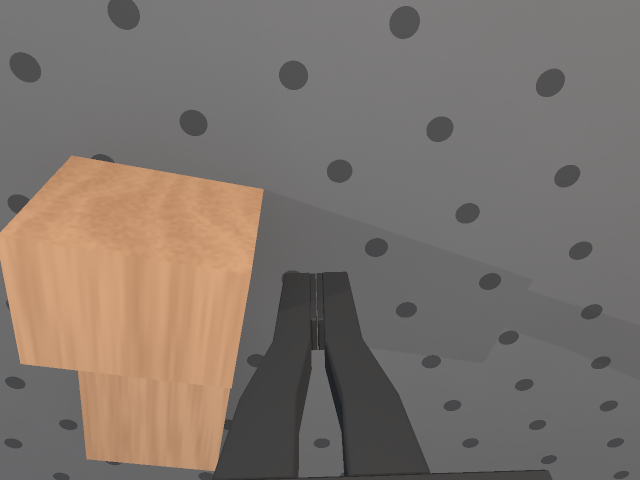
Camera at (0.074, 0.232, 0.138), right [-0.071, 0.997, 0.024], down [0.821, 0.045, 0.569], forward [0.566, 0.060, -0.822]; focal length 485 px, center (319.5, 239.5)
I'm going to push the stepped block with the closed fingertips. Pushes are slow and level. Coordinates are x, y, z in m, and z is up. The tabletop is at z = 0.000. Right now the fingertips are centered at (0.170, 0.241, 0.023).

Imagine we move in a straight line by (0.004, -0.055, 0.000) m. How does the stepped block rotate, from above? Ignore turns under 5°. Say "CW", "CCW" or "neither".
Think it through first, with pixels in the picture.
The push goes from (316, 288) to (134, 290).
In the picture, it goes mostly left.
The center of mass is at (153, 319). Projected to the push's height, it's at (148, 335).
The push's line passes above the center of mass.
Pushing left, above the center of mass, turns it counterclockwise.
Answer: CCW

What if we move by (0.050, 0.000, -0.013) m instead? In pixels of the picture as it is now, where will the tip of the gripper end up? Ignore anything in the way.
(307, 365)

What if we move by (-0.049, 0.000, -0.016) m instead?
(327, 114)
